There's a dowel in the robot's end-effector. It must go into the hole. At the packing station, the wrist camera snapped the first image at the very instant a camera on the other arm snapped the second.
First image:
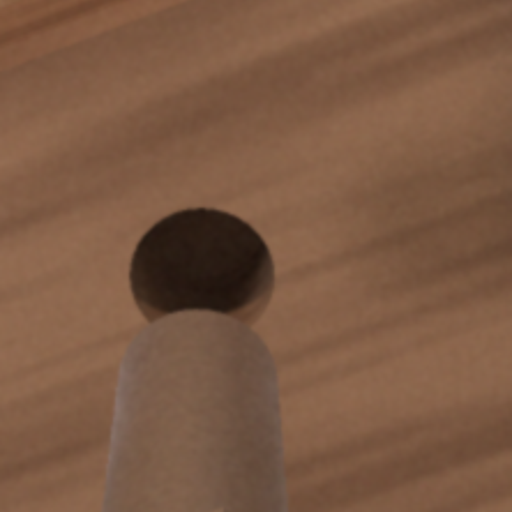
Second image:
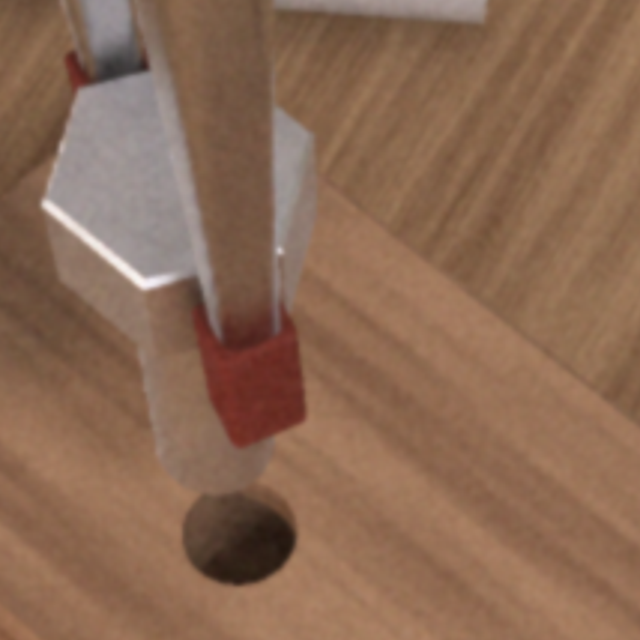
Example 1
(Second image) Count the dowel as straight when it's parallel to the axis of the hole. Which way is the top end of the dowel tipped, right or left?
It's tipped right.
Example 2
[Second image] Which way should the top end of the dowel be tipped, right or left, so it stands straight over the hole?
It should be tipped left.
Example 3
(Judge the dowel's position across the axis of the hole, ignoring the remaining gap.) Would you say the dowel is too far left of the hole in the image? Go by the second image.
Yes
